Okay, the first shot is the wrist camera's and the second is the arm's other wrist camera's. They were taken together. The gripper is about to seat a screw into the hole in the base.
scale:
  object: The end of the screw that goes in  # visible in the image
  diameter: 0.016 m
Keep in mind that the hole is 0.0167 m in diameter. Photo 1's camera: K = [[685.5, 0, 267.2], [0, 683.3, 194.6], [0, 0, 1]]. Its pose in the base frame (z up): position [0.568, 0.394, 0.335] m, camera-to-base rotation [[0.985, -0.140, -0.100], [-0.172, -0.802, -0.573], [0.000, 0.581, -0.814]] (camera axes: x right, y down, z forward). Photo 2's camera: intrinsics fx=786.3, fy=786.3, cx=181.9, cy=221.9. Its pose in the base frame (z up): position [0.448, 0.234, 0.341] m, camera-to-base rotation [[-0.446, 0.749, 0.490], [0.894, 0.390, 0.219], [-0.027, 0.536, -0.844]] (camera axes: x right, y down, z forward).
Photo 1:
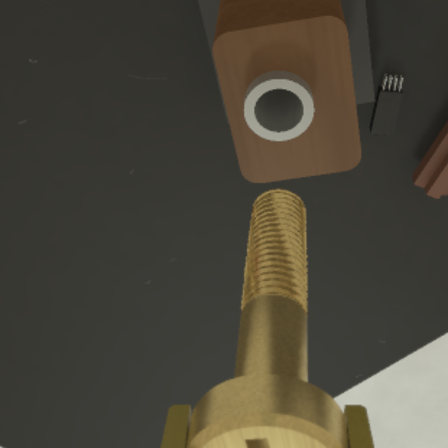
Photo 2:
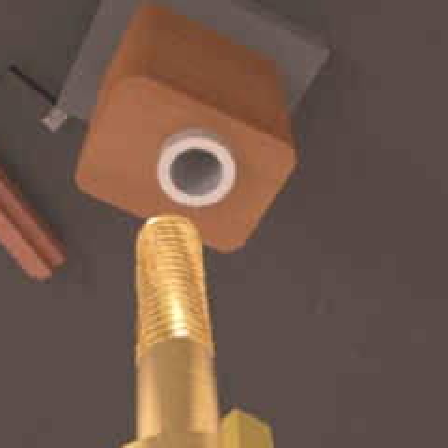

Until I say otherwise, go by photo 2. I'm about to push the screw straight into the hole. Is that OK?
Not yet. Tilt the screw's rear end 4 degrees to the left, pivoting on its leading end. Shift the screw 6.7 mm to the right and 5.2 mm away from the viewer. Then slide it straight in.
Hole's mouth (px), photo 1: [278, 110]
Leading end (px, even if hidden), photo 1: [278, 210]
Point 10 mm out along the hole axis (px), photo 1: [279, 125]
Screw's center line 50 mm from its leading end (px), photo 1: [273, 330]
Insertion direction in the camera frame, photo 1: [0.00, -0.58, 0.81]
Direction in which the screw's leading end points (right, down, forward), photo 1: [0.04, -0.53, 0.85]
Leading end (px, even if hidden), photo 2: [168, 239]
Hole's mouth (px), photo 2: [196, 172]
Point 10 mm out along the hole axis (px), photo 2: [195, 189]
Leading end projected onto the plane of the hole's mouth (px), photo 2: [175, 156]
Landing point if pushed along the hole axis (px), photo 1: [277, 132]
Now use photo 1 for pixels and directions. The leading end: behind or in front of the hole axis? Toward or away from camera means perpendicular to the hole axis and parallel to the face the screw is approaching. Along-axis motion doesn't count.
Behind
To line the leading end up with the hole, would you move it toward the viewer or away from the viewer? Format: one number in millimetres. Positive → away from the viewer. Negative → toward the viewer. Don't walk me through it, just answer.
-8.4
